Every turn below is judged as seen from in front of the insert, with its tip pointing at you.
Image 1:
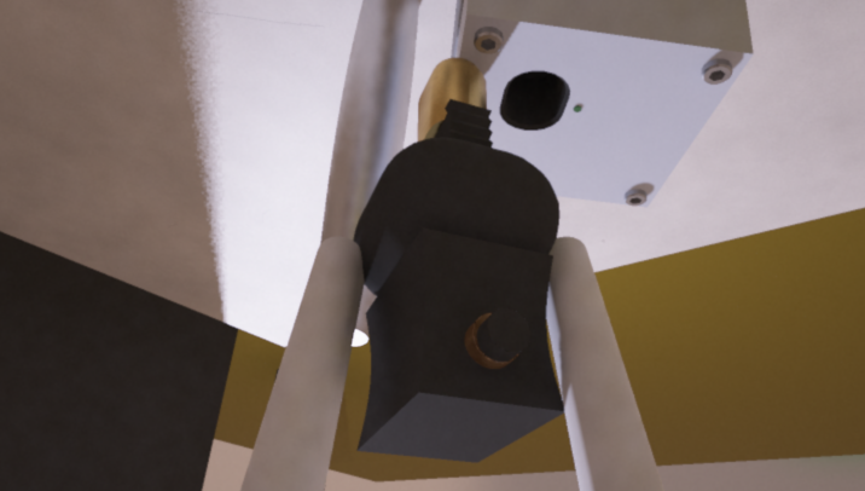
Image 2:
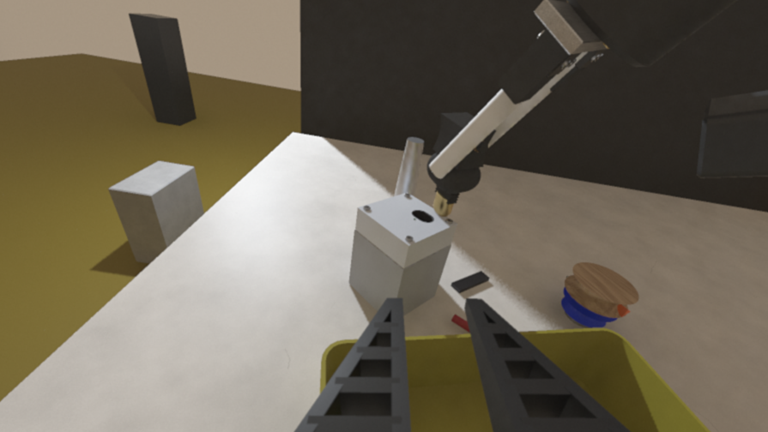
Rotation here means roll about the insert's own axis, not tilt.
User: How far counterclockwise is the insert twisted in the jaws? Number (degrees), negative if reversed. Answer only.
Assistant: 22
